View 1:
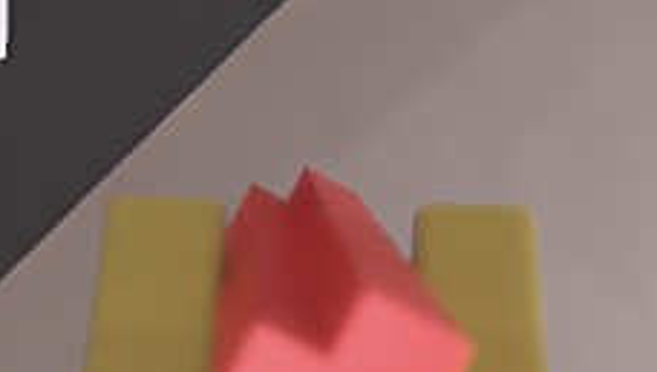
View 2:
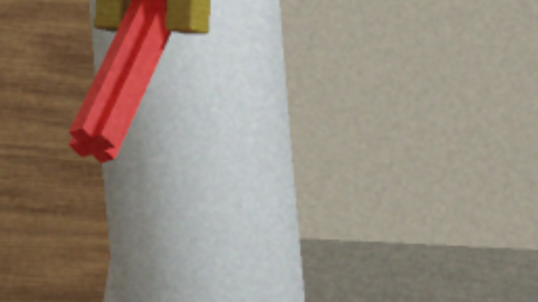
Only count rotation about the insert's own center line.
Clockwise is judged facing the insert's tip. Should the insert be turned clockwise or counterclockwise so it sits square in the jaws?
clockwise
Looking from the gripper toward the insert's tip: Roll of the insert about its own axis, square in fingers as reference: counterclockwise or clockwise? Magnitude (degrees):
clockwise, 26°
